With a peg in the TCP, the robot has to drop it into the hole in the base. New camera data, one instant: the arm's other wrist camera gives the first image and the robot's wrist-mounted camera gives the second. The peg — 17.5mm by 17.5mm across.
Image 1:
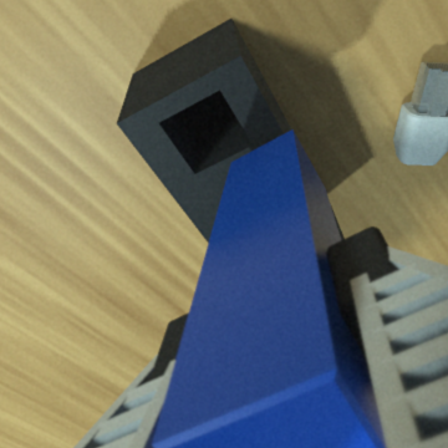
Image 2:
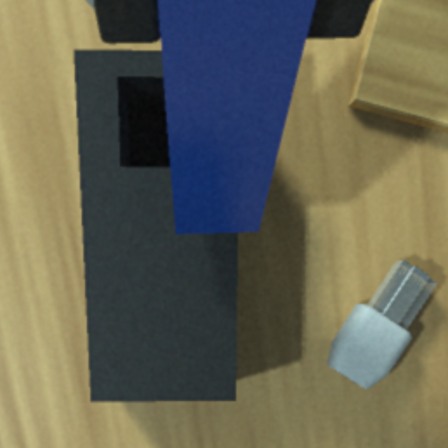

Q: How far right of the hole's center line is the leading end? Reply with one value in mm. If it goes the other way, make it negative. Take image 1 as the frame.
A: 16.4

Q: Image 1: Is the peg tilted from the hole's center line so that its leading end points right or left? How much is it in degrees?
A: Right, 6°

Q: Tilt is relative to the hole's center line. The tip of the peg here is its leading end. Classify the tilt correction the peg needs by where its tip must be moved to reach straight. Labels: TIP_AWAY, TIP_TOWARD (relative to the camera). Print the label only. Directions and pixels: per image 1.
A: TIP_TOWARD

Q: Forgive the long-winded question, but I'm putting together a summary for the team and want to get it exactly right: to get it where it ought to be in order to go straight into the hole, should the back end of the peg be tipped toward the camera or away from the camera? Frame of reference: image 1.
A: Away

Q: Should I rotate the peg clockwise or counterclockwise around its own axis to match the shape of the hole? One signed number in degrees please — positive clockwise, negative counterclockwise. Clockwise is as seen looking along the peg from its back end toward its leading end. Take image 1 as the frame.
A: 2

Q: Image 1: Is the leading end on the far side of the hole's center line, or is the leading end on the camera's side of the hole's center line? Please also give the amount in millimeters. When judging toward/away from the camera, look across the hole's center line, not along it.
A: Far side, 10.3 mm

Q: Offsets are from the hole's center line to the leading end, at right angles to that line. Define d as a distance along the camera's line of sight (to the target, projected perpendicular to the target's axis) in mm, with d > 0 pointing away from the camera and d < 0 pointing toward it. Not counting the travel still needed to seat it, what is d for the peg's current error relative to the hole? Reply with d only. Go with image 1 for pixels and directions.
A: 10.3
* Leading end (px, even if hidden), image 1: [278, 174]
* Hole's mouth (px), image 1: [206, 134]
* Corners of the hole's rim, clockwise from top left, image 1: [158, 122], [219, 89], [253, 145], [194, 174]
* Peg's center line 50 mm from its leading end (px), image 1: [282, 277]
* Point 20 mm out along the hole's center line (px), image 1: [208, 175]
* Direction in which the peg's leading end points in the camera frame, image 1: [0.05, -0.31, 0.95]
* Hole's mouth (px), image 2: [159, 122]
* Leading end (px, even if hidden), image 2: [215, 192]
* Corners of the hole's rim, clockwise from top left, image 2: [117, 76], [200, 77], [200, 167], [120, 167]
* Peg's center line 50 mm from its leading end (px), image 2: [226, 31]
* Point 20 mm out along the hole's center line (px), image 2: [155, 95]
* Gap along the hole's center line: 8.4 mm
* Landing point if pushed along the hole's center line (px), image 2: [213, 198]
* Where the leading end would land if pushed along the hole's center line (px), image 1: [273, 158]
